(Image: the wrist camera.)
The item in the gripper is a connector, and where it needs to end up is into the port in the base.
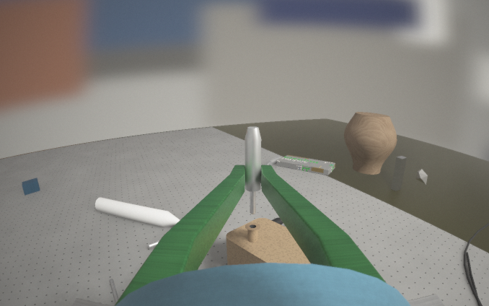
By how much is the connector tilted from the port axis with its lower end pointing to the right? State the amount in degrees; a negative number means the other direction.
0.2
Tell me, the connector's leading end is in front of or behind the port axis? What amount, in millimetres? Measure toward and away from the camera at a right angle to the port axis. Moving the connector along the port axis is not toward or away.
Behind, 1 mm
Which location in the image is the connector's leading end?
(252, 213)
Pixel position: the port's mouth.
(252, 226)
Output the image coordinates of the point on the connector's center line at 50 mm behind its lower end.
(253, 139)
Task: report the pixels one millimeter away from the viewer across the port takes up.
0.8
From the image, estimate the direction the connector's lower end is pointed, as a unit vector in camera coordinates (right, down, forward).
[0.00, 0.94, 0.33]
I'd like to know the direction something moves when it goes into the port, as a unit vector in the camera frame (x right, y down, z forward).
[0.00, 0.94, 0.33]
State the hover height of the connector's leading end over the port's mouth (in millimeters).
10 mm
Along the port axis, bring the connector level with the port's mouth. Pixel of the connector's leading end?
(252, 225)
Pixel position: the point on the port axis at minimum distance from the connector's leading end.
(252, 213)
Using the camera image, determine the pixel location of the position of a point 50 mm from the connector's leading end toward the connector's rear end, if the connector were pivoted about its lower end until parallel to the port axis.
(253, 139)
